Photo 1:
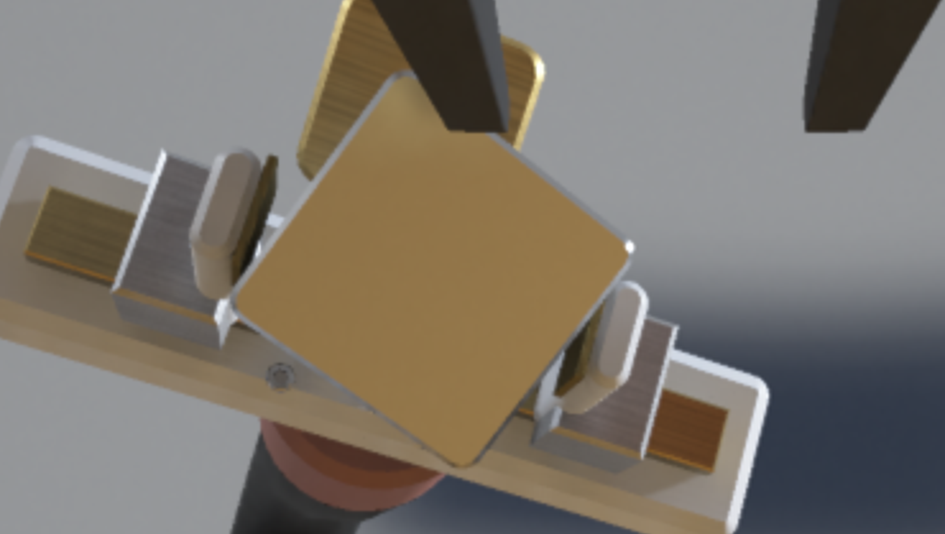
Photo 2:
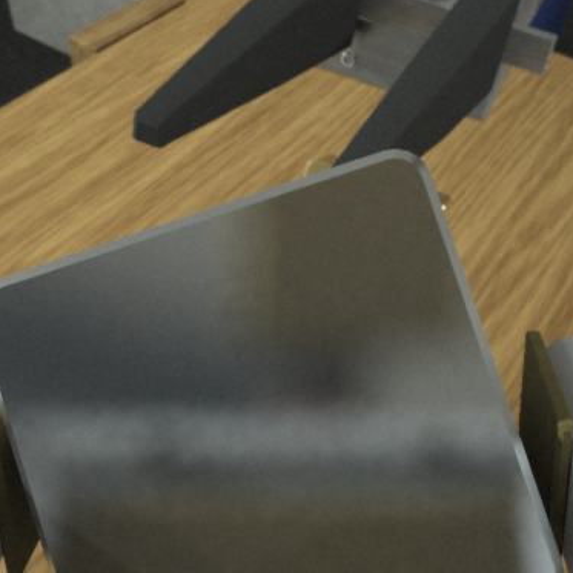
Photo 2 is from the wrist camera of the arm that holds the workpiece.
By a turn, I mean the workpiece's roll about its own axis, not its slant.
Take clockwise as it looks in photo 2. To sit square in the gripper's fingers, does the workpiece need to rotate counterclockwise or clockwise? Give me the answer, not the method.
Clockwise
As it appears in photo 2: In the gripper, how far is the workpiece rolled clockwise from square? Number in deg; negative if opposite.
-18
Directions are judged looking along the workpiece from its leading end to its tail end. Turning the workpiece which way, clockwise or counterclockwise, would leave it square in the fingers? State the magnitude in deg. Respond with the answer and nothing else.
18° counterclockwise
